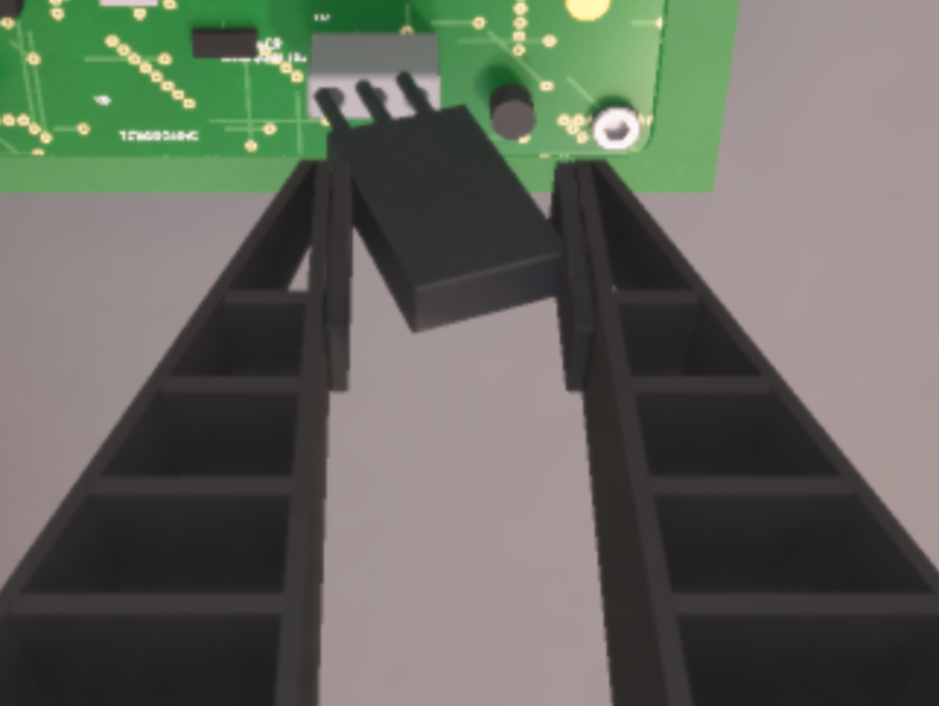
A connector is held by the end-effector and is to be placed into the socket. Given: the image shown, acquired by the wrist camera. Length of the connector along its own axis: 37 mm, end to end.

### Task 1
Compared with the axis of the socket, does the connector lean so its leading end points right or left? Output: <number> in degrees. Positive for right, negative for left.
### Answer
-21
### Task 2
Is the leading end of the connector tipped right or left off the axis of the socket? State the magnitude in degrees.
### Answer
left, 21°
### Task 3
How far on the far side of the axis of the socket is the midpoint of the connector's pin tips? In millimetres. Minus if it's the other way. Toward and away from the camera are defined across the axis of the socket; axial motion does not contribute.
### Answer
-3.3
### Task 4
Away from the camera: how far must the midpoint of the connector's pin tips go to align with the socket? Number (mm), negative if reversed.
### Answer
3.3
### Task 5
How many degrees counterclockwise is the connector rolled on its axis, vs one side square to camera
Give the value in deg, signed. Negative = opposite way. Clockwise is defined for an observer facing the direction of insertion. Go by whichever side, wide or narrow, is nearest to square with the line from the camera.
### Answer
-26
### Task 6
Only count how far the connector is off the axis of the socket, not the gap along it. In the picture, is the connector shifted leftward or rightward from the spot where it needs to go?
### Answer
It's shifted leftward.
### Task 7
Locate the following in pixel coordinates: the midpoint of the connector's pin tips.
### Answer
[362, 86]
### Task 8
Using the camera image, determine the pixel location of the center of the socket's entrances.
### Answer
[374, 98]
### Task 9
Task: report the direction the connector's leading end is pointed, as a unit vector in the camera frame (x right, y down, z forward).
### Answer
[-0.36, -0.56, 0.75]
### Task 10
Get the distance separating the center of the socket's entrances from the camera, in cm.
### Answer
16.0 cm
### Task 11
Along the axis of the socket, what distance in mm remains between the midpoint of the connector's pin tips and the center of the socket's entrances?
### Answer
3.2 mm
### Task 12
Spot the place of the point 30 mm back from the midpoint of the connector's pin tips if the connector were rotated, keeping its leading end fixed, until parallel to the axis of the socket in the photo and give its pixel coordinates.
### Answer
[355, 231]
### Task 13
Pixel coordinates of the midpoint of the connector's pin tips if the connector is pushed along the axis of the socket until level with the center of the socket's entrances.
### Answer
[363, 73]
